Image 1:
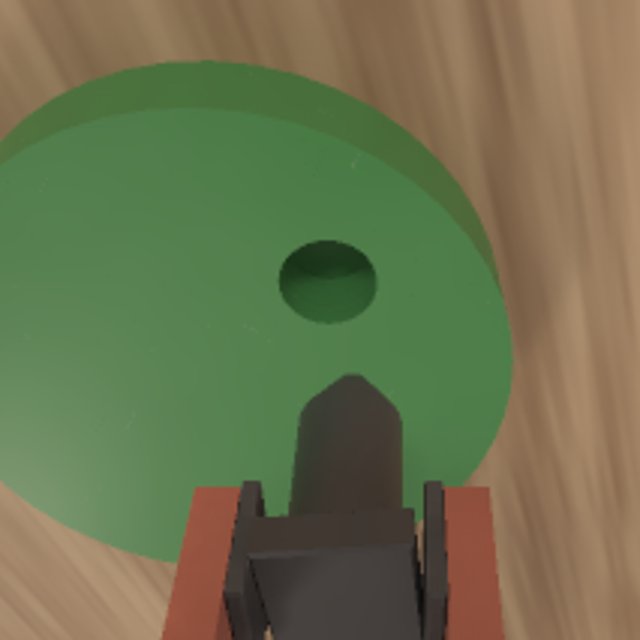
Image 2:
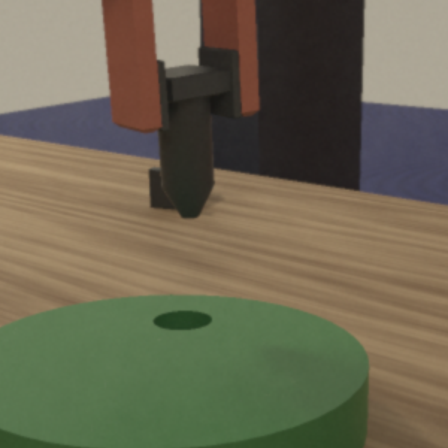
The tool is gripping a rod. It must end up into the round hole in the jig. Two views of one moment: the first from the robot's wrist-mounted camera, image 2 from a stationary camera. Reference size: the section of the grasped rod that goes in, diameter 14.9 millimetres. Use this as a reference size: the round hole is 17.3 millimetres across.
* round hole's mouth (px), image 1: x=328, y=283
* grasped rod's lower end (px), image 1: x=352, y=386
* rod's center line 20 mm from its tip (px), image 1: x=347, y=481
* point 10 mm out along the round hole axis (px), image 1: x=327, y=317
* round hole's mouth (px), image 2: x=182, y=320
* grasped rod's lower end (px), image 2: x=190, y=216
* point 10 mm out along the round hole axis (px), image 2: x=181, y=287
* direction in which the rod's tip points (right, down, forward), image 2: [0.07, 0.93, 0.36]
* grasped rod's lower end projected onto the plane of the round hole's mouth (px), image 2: x=193, y=316
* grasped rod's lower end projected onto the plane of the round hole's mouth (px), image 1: x=352, y=277
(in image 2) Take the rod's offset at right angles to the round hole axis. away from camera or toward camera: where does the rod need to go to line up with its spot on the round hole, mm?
toward camera, 3.2 mm
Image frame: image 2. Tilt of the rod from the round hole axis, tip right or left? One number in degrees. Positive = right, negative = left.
2
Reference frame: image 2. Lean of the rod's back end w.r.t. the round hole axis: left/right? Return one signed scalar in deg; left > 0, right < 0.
2
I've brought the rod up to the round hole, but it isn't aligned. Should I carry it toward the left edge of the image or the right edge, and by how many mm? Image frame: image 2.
The left edge, 3.1 mm
